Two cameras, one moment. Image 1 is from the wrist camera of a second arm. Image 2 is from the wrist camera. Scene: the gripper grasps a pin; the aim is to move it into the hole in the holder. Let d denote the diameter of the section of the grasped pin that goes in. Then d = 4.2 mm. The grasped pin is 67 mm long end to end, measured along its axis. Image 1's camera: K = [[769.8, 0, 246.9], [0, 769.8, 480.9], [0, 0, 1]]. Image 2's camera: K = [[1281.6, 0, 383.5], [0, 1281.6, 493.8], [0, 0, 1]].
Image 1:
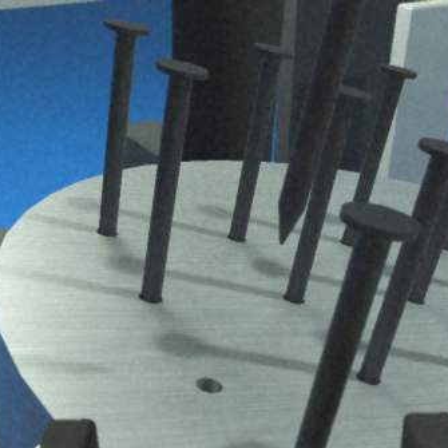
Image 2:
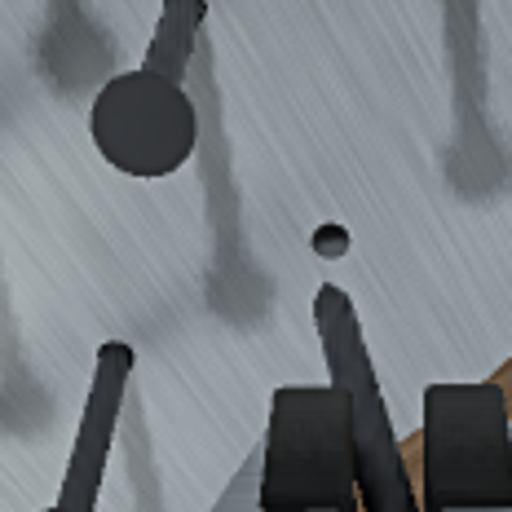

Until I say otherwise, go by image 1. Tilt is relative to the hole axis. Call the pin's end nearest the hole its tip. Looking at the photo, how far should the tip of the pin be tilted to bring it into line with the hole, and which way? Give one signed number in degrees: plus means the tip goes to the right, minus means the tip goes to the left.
2°
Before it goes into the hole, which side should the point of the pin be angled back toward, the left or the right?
It should be angled back toward the right.
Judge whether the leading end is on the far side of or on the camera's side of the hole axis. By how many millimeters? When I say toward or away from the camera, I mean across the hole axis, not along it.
Far side, 0.6 mm
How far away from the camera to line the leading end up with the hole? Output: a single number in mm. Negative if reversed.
-0.6
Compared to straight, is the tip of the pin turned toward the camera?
No
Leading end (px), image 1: x=281, y=244
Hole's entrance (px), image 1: x=209, y=385
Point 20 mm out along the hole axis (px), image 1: x=230, y=279
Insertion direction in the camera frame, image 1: [-0.20, 0.78, 0.59]
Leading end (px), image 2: x=325, y=283
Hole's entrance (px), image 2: x=330, y=241
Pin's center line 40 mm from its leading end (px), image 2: x=379, y=470
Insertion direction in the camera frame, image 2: [-0.04, -0.56, 0.83]
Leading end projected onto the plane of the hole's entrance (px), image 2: x=324, y=192
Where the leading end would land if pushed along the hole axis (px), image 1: x=246, y=392
